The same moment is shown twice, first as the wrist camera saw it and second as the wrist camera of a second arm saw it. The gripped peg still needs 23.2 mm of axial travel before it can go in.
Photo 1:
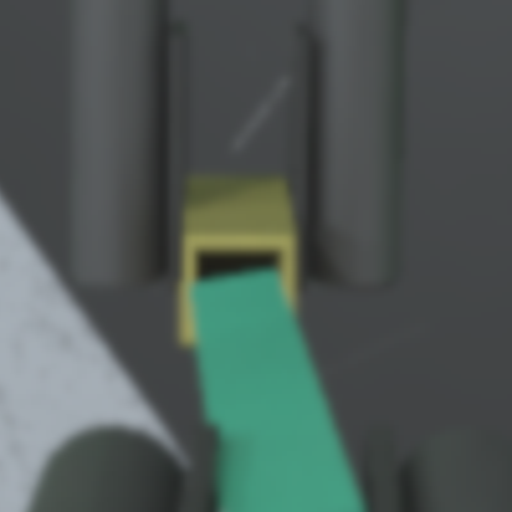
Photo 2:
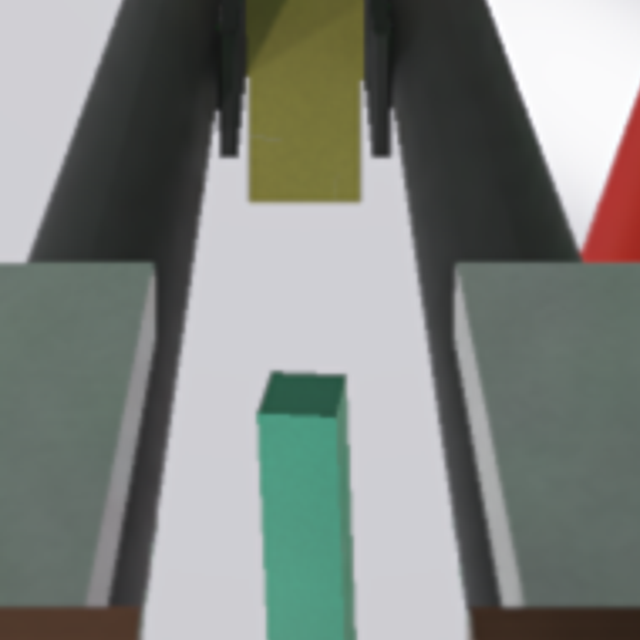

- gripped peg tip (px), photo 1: (239, 320)
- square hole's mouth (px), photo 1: (239, 290)
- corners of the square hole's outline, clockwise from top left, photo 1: (195, 247), (283, 247), (282, 333), (194, 333)
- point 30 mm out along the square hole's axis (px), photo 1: (242, 359)
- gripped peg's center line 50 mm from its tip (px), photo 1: (273, 462)
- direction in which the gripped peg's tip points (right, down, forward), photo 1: [-0.08, -0.13, 0.99]
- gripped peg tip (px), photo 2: (302, 393)
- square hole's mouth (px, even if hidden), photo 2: (304, 181)
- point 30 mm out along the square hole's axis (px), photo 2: (304, 439)
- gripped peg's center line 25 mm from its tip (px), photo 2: (311, 604)
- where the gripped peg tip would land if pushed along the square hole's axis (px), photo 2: (302, 190)
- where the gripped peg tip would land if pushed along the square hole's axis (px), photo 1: (236, 270)
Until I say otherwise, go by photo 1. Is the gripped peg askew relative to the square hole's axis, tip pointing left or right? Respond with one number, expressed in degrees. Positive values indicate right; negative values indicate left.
-2
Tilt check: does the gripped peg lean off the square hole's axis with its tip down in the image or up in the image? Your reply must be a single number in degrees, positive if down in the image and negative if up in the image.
+1
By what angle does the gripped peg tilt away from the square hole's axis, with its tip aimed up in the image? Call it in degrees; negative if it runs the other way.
-1
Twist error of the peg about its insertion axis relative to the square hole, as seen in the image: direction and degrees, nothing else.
counterclockwise 9°
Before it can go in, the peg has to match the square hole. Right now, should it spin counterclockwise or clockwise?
clockwise
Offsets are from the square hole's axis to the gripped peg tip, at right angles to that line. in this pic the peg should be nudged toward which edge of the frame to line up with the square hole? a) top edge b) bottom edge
b
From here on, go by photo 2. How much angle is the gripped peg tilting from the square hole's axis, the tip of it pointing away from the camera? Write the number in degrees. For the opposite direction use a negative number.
+1
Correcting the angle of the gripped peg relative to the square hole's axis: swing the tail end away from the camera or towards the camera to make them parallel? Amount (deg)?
away, 1 degree
